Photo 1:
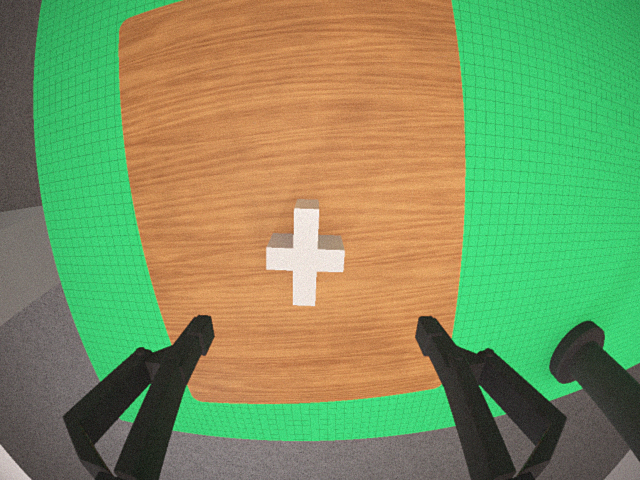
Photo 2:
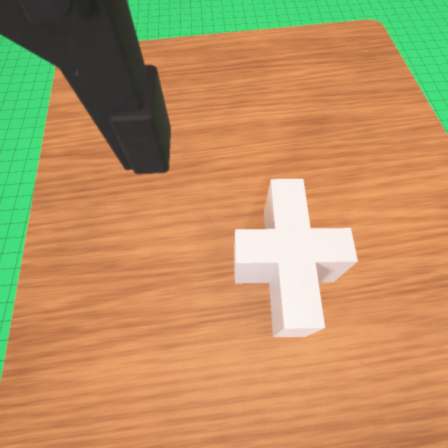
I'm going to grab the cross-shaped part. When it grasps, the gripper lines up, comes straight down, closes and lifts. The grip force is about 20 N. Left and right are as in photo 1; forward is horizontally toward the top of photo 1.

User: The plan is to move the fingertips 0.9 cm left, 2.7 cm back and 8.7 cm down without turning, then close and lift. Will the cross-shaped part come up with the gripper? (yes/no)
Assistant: yes
